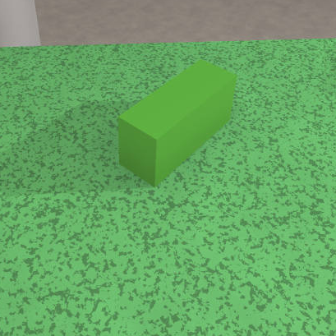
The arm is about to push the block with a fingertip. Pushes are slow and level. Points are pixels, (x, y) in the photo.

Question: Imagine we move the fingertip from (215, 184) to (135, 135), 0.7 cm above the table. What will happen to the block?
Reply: It slides, and turns clockwise by about 50° (seen from above).
